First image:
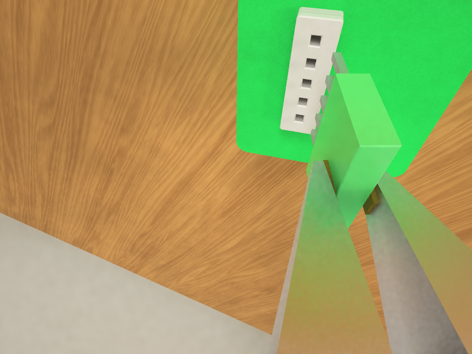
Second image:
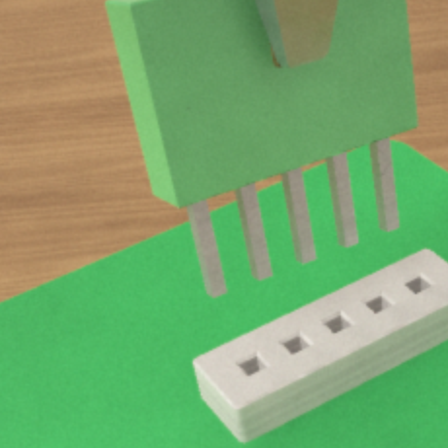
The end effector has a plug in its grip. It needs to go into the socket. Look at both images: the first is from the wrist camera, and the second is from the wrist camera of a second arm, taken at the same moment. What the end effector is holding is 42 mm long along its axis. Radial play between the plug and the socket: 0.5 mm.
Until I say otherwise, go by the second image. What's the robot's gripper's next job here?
Tilt the plug's back end 2.9° right and 14.3° to the near side, pivoting on its leading end. Move the plug 4 mm right and 5 mm to the near side. Then push it straight in.
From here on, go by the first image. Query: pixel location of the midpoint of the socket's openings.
x=306, y=84
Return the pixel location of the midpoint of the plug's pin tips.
x=323, y=98
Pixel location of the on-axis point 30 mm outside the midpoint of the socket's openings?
x=297, y=136
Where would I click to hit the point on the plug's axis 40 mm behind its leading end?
x=349, y=194
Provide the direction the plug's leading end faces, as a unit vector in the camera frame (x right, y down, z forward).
[0.00, -0.80, 0.60]
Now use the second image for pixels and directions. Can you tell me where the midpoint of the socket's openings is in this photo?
x=337, y=322
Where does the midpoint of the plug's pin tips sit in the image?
x=306, y=259
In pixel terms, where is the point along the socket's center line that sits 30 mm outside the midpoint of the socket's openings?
x=320, y=150
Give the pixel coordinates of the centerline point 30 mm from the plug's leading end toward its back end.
x=271, y=57
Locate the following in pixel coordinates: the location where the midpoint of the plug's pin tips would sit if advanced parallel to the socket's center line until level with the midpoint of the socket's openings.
x=311, y=304
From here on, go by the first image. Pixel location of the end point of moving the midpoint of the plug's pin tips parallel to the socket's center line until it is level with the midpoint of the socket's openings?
x=325, y=84
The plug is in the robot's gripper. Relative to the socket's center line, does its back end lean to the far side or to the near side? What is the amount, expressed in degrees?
Far side, 5.6°
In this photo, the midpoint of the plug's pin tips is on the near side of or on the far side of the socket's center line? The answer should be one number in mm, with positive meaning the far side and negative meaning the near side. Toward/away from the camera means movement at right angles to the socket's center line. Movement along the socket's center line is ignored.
0
